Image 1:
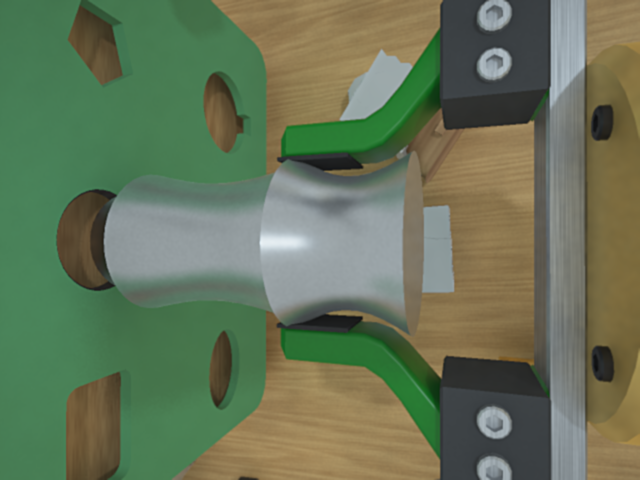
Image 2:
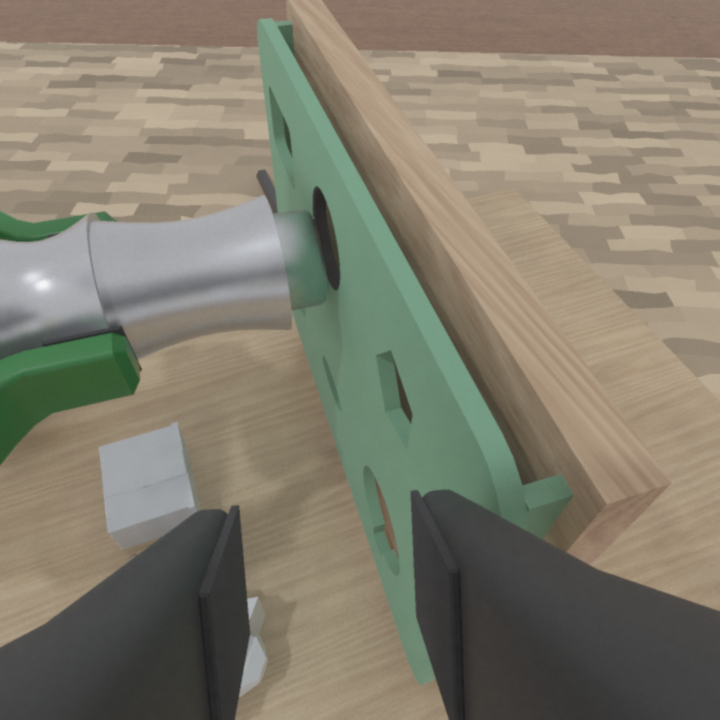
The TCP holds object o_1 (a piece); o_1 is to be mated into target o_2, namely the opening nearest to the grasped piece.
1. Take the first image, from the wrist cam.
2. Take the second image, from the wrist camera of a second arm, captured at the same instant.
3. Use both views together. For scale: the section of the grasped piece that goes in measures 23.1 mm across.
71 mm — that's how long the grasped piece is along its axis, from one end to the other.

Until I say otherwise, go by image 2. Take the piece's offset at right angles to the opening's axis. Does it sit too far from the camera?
Yes.
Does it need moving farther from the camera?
No.
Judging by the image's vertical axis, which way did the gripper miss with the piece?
Down
